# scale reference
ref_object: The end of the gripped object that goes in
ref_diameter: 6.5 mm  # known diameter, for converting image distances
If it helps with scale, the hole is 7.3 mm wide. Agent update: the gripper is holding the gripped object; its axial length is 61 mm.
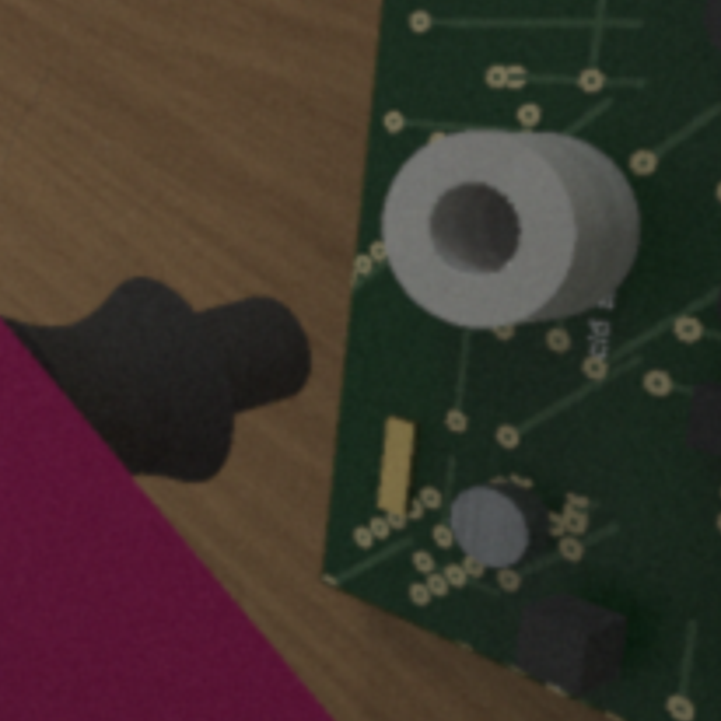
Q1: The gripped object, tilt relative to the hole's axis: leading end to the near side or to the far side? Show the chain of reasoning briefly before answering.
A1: Leading end at [275, 345]
10 mm back along its center line: [141, 385]
If it were straight, that would be at [161, 360]
The difference has a component of 27.4 px to the far side
At about 12.66 px/mm, that's 27.4 / 12.66 = 2.2 mm
Its tail end leans asin(2.2 / 10) = 13° that way, so its leading end points to the near side
Final answer: Near side
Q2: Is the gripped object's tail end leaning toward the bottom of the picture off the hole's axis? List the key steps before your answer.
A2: Leading end at [275, 345]
10 mm back along its center line: [141, 385]
If it were straight, that would be at [161, 360]
The difference has a component of 25.9 px toward the bottom of the picture
At about 17.33 px/mm, that's 25.9 / 17.33 = 1.5 mm
Its tail end leans asin(1.5 / 10) = 9° that way, so its leading end points toward the top of the picture
Final answer: Yes
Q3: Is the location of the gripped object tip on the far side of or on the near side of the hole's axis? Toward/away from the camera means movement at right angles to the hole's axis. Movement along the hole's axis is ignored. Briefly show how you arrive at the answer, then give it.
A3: Leading end at [275, 345], hole at [472, 229]
Gap along the axis ≈ 29.9 mm
Pushed straight in, it lands at [534, 310]
Its miss has a component of 49.1 px to the near side
Scale that way ≈ 12.89 px/mm
Offset = 49.1 / 12.89 = 3.8 mm
Final answer: Near side
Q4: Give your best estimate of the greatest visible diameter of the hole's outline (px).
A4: 94
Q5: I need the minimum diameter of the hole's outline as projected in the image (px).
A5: 90
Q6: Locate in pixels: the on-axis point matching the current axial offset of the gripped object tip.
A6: [213, 245]
